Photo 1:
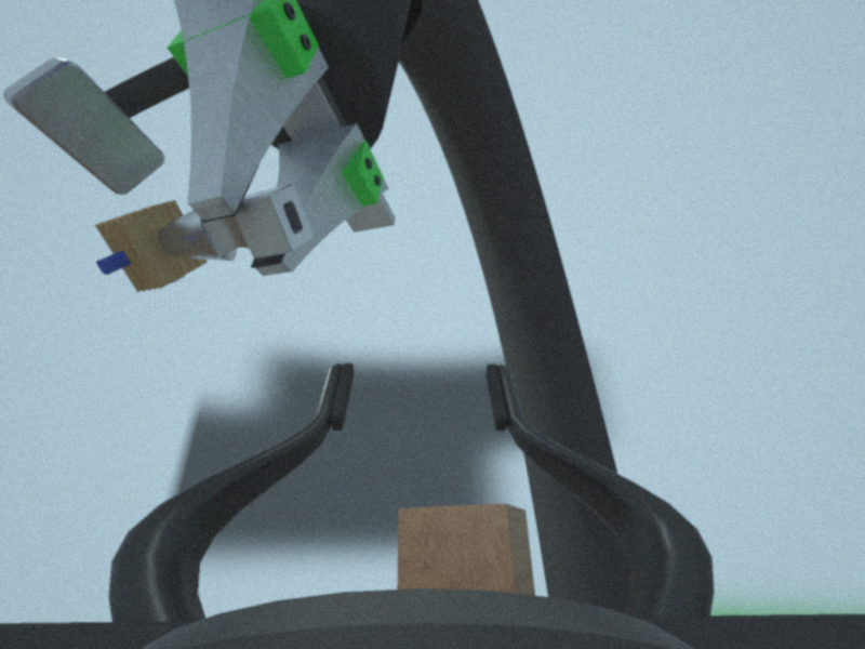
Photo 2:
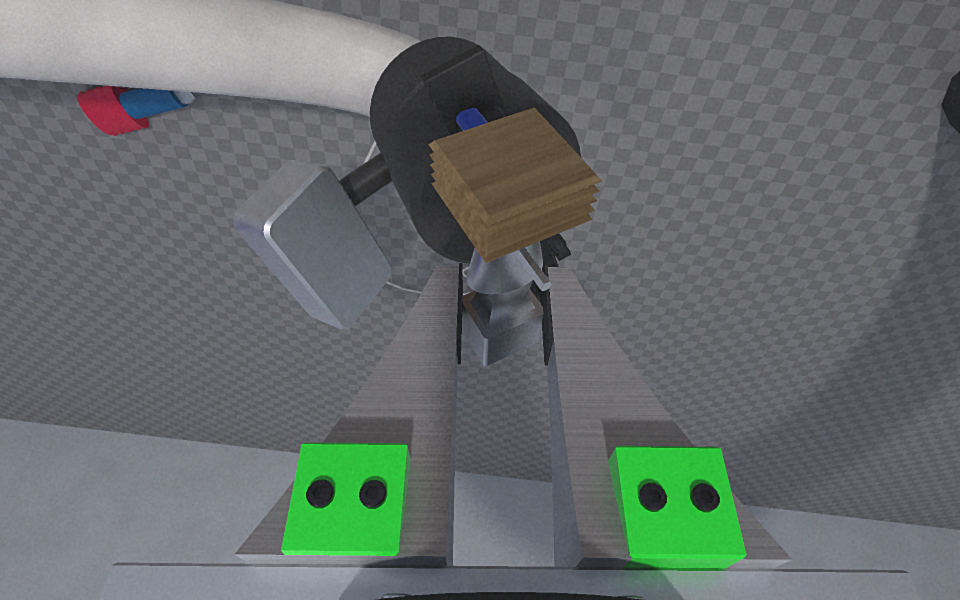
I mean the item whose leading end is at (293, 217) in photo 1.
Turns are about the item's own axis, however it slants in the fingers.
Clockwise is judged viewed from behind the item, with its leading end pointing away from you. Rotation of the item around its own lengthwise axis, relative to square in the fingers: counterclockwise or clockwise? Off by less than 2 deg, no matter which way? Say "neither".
counterclockwise

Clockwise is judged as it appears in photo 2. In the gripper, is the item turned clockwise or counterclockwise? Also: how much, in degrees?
counterclockwise, 28 deg

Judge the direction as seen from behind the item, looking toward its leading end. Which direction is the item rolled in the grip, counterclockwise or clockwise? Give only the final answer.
counterclockwise

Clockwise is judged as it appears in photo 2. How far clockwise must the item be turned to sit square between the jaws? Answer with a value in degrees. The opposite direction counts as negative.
28
